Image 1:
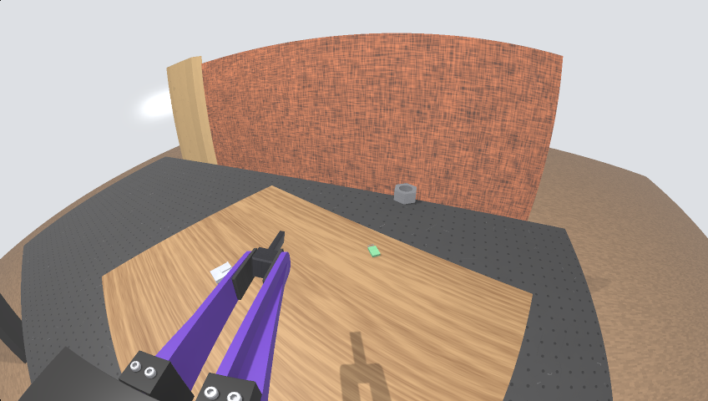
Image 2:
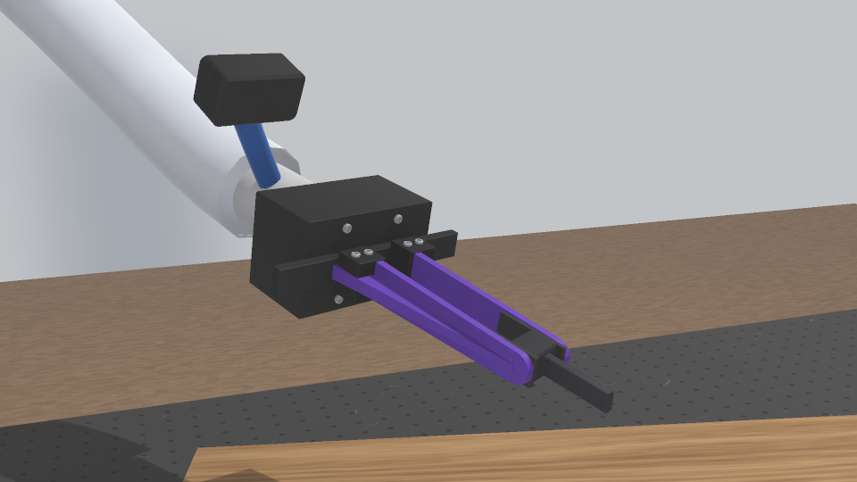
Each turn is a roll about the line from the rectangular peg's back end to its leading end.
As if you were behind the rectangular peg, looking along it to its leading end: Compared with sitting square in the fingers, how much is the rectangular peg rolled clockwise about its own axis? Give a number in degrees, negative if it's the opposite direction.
11.7
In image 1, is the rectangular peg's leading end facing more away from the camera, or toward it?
Away
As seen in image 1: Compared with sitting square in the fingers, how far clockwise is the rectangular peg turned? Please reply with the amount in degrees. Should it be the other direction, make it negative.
11.7
